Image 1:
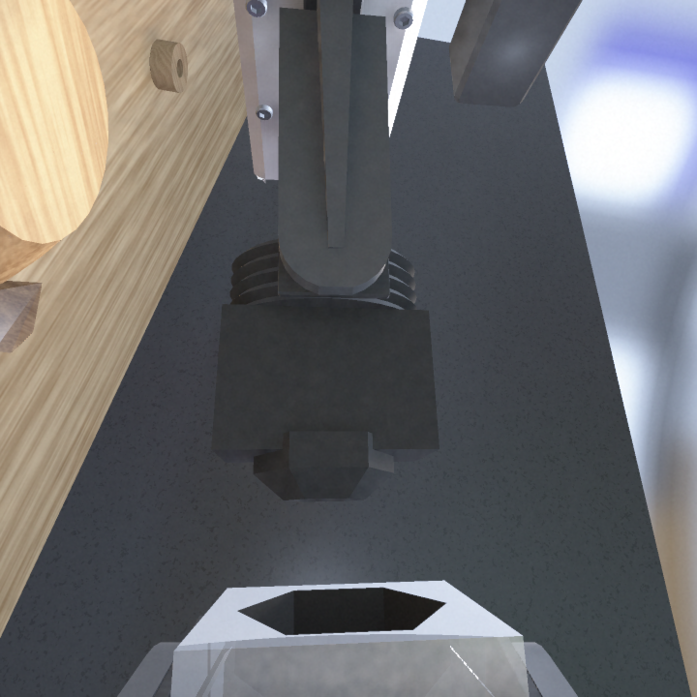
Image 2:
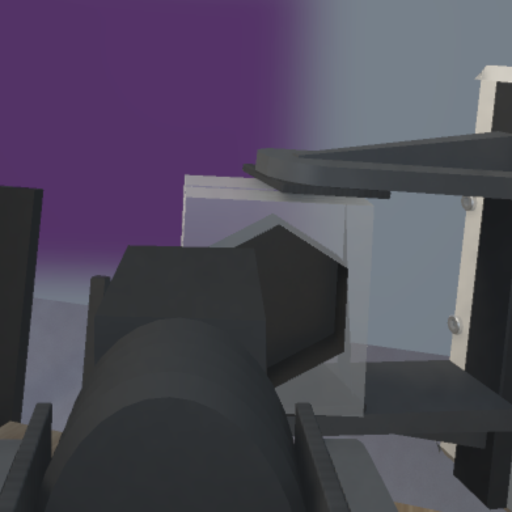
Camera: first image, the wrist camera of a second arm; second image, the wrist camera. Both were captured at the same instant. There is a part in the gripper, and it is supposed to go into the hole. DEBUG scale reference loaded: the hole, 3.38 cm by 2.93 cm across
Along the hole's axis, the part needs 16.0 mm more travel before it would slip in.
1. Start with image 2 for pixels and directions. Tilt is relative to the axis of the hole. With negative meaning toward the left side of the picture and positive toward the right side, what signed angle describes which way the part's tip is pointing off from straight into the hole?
+3.4°
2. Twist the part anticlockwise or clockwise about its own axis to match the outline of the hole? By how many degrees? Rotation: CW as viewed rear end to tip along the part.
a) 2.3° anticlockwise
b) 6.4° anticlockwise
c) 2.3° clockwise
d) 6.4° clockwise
c
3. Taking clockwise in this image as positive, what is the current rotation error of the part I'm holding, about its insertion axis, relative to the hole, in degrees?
-2.3°
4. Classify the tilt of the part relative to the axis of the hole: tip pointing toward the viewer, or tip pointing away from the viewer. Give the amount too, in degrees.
away, 1.3°
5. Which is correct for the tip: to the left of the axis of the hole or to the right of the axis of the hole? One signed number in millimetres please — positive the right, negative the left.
-17.2
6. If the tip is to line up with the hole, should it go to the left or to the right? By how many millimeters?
right, 17.2 mm
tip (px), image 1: (324, 500)
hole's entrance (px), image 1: (343, 606)
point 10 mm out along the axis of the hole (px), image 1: (342, 540)
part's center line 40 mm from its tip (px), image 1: (324, 317)
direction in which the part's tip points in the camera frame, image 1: [0.02, 0.94, -0.33]
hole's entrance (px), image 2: (274, 307)
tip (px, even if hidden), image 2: (191, 352)
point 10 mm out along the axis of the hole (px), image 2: (282, 328)
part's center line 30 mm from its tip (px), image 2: (181, 455)
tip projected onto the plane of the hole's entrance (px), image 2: (190, 315)
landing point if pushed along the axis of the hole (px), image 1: (325, 586)
